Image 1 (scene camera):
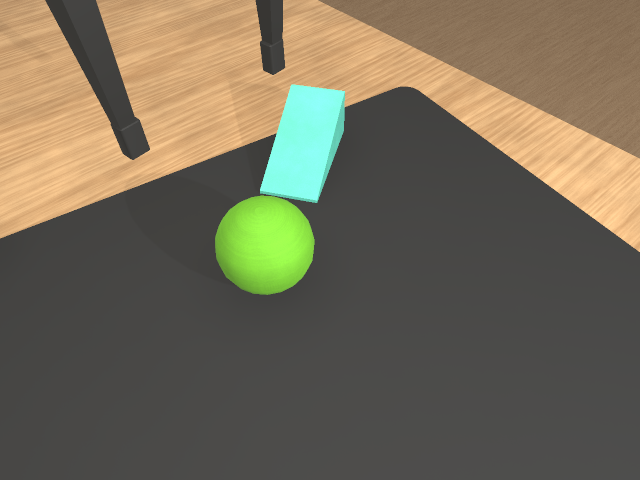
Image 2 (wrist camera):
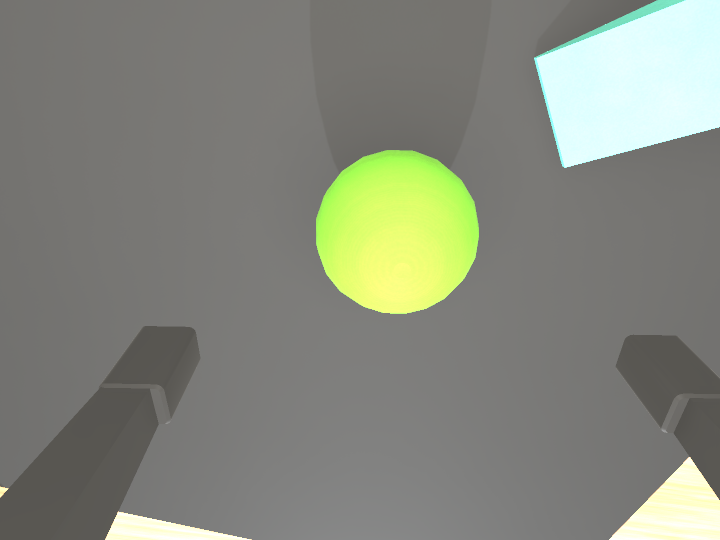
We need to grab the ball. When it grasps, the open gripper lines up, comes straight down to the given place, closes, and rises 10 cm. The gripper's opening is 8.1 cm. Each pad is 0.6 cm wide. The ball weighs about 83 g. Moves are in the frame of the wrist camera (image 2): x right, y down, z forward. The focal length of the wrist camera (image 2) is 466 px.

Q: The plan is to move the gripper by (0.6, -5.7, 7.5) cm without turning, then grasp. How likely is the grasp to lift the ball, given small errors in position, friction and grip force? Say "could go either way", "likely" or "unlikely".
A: unlikely

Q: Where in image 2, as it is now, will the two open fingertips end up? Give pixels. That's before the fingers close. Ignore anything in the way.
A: (289, 149) and (518, 154)

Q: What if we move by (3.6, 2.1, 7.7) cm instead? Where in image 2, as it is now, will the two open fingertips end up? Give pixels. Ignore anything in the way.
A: (372, 369) and (599, 373)

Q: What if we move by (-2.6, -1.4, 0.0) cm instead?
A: (66, 268) and (486, 276)

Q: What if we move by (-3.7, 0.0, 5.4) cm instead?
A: (138, 316) and (400, 320)

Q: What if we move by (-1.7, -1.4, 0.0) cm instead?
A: (110, 271) and (530, 279)

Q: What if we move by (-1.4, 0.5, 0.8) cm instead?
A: (147, 363) and (533, 370)

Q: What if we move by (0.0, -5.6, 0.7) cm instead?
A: (210, 70) and (599, 77)

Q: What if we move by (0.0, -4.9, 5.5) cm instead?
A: (260, 158) and (520, 163)
